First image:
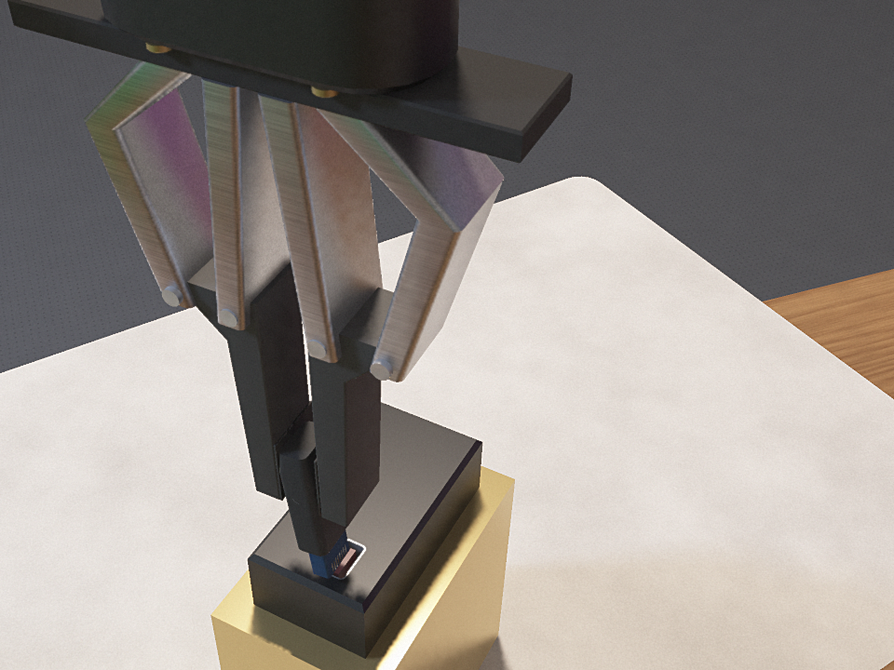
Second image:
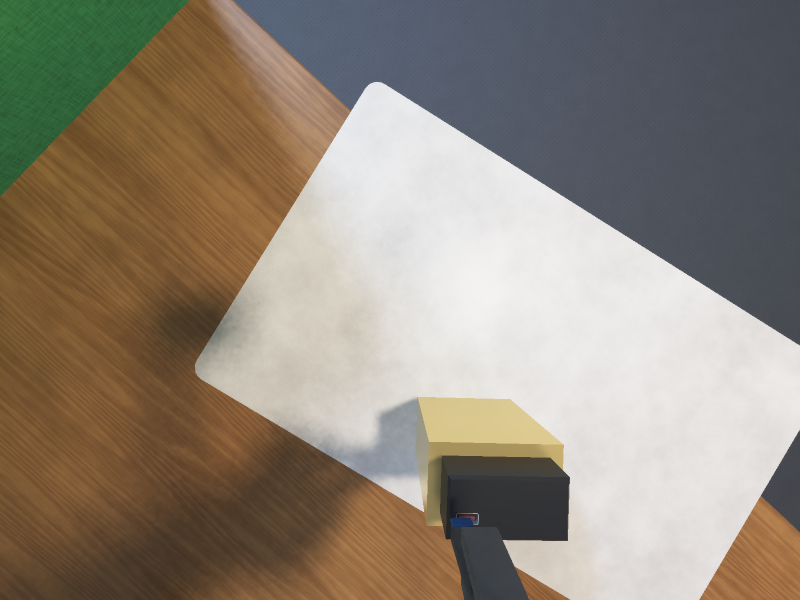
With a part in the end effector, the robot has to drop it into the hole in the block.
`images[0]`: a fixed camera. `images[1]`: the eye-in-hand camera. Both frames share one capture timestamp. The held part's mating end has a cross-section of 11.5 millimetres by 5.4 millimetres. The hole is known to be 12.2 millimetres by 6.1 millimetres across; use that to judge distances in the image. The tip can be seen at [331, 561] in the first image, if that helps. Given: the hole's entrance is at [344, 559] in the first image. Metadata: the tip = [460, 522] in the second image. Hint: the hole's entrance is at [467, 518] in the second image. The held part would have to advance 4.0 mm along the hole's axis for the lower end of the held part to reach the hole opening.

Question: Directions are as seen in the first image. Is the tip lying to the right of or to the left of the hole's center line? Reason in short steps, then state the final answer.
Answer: Tip at [331, 561], hole at [344, 559]
Gap along the axis ≈ 4.0 mm
Pushed straight in, it lands at [332, 570]
Its miss has a component of 12.8 px to the left
Scale that way ≈ 3.68 px/mm
Offset = 12.8 / 3.68 = 3.5 mm
Final answer: Left

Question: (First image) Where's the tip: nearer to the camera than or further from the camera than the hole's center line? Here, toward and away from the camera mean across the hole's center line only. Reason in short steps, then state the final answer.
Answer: The first image: tip at [331, 561], hole at [344, 559]
The second image: tip at [460, 522], hole at [467, 518]
Let g be the gap along the axis, d the offset away from the first image's camera, and s the offset to the right in the first image
s ≈ -3.5 mm
In the first image it looks -0.4 mm out along the axis: 0.61 g + 0.79 d + 0.01 s = -0.4
In the second image it looks 0.5 mm out along the axis: 0.63 g - 0.18 d + 0.76 s = 0.5
Solving: g = 4.0 mm, d = -3.6 mm
Final answer: Nearer

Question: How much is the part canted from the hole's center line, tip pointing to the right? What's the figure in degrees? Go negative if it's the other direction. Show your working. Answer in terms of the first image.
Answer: Tip at [331, 561]
30 mm back along its center line: [313, 481]
If it were straight, that would be at [327, 487]
The difference has a component of 13.2 px to the left
At about 4.0 px/mm, that's 13.2 / 4.0 = 3.3 mm
Its rear end leans asin(3.3 / 30) = 6° that way, so its tip points to the right
Final answer: 6

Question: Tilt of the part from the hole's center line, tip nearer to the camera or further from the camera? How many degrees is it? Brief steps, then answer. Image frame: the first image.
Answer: If it were straight, the part would be seen about 38° from end-on
It's seen about 43° from end-on
Its rear end leans 43 - 38 = 5° further from the camera, so its tip points nearer to the camera
Final answer: 5 degrees nearer
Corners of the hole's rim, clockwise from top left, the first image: [346, 539], [365, 547], [342, 579], [323, 570]
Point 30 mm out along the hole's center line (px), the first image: [341, 486]
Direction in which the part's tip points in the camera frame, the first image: [0.09, 0.80, 0.60]
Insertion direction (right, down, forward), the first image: [-0.03, 0.76, 0.65]
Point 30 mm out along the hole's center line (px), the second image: [483, 567]
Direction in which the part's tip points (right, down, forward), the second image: [-0.03, 0.13, 0.99]
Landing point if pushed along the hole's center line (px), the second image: [459, 517]
